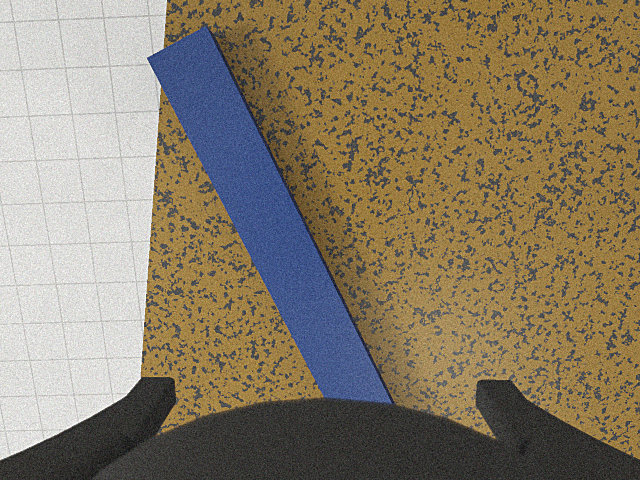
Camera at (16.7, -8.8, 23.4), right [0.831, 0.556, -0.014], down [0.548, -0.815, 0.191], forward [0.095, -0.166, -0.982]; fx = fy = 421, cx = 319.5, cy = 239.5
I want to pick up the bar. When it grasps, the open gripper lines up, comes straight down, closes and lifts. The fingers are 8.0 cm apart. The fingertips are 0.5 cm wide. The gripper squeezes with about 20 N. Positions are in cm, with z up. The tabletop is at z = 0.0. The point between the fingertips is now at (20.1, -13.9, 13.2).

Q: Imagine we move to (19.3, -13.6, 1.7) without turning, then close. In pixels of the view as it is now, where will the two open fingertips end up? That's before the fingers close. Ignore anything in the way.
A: (241, 263) and (392, 264)

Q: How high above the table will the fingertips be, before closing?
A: 1.7 cm

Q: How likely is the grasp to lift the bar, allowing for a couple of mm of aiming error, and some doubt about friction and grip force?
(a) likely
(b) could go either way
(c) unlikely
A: c

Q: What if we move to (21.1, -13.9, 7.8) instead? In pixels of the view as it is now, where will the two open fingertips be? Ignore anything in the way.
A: (244, 330) and (448, 331)

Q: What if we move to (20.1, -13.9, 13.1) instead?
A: (176, 389) and (474, 391)

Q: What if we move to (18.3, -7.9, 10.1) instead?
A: (256, 165) and (514, 165)
